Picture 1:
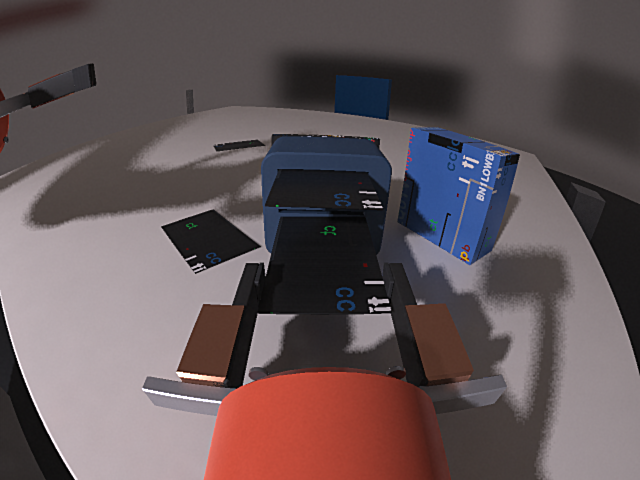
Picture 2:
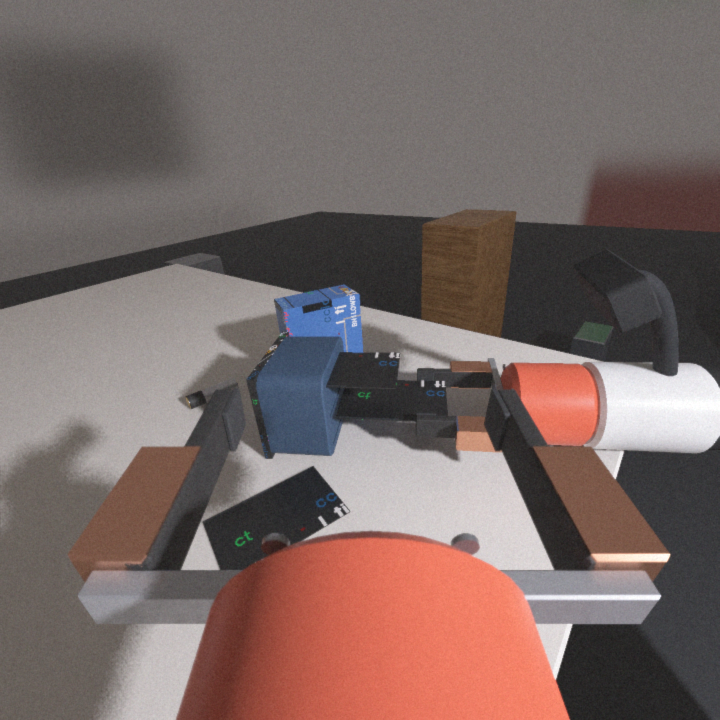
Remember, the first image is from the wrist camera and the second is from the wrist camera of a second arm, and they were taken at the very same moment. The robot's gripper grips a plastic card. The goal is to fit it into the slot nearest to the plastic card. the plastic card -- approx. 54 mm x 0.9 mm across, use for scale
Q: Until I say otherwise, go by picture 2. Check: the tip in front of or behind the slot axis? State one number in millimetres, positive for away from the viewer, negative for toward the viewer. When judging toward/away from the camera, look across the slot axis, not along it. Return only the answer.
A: +2
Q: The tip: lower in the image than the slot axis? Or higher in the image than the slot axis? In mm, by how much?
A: Lower, 1 mm
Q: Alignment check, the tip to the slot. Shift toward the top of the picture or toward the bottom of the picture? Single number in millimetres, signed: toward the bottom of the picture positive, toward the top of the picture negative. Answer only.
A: -1
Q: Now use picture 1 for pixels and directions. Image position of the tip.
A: [322, 216]
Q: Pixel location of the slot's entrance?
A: [321, 212]
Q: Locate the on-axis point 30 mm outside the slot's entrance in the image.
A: [321, 235]
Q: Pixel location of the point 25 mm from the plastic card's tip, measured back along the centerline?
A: [323, 236]
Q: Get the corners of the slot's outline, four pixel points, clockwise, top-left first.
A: [278, 209], [364, 211], [364, 215], [278, 212]
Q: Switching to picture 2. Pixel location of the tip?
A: [341, 397]
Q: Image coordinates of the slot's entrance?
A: [336, 396]
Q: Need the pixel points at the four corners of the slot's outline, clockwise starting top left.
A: [342, 377], [343, 380], [330, 418], [329, 415]
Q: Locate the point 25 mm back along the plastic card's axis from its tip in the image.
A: [371, 398]
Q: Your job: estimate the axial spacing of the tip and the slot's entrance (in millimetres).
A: 4 mm
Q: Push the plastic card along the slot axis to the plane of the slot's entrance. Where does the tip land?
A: [337, 397]
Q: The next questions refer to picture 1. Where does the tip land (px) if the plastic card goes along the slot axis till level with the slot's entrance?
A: [322, 214]
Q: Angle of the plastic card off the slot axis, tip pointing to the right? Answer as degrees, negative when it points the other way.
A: 0
